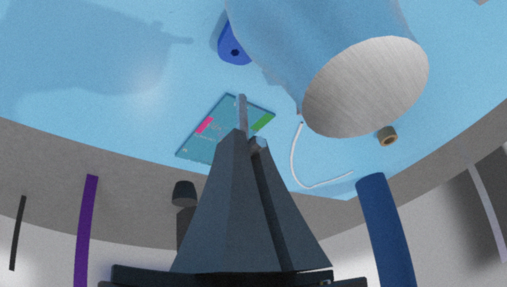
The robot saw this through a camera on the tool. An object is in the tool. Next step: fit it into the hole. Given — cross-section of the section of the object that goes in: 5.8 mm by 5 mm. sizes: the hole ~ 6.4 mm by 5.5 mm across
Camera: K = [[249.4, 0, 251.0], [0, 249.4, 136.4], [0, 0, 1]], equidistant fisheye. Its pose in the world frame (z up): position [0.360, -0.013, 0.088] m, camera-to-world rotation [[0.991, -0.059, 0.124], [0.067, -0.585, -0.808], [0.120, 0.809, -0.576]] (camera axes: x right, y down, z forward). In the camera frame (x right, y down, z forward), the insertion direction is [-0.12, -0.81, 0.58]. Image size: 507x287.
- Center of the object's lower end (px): (241, 96)
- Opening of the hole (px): (235, 52)
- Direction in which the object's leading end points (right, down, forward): [-0.05, -0.79, 0.61]
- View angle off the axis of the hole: 35 degrees
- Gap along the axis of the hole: 42 mm
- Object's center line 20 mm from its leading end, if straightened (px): (245, 126)
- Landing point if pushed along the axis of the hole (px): (235, 51)
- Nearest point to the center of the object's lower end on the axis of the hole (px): (240, 97)
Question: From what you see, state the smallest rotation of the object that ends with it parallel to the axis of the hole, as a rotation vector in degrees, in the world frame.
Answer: [2, 4, 0]
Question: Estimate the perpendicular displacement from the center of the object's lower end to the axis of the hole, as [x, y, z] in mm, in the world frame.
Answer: [-0.3, -0.7, 0.0]
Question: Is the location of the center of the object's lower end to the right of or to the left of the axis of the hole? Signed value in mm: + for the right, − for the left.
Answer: 0
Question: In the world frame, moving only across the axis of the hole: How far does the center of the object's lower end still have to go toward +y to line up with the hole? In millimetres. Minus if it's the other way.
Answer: -1
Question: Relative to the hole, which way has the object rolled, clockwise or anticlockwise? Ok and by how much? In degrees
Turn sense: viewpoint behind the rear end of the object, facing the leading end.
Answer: Can't tell exactly from this view: somewhere between 29 degrees clockwise and 4 degrees anticlockwise. I'd look again from closer, or from another side.
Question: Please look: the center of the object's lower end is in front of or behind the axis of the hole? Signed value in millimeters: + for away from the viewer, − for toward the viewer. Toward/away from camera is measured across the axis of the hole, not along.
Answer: -1
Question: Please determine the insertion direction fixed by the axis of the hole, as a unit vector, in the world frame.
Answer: [0.00, 0.00, -1.00]
